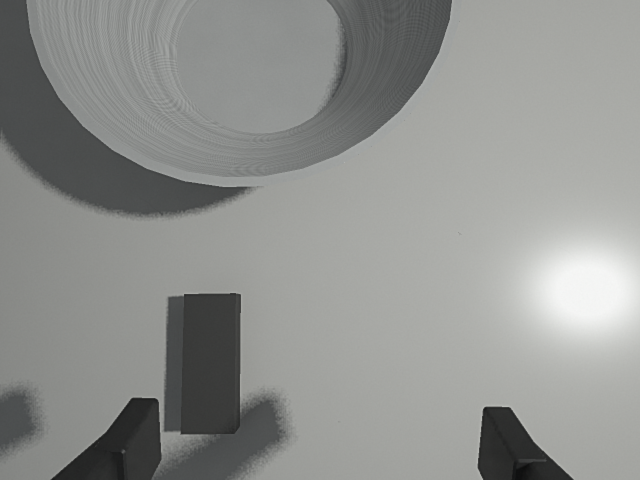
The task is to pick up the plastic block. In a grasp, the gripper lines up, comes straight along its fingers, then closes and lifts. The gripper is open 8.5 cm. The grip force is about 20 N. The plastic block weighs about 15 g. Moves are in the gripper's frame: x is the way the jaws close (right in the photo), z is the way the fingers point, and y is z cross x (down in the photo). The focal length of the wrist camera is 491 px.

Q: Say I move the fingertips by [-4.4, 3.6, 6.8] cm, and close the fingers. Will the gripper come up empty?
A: No
